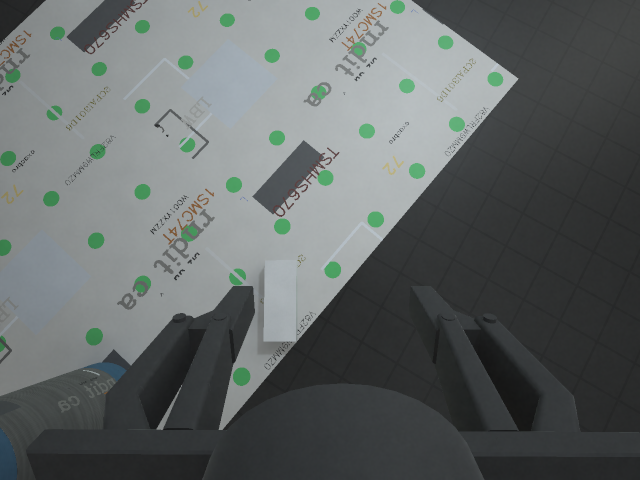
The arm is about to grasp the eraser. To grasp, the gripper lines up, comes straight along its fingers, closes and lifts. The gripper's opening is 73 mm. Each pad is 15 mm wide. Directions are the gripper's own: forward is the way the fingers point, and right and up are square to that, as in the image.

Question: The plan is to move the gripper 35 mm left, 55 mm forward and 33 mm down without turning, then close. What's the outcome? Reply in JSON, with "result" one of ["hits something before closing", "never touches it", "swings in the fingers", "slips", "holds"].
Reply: {"result": "holds"}
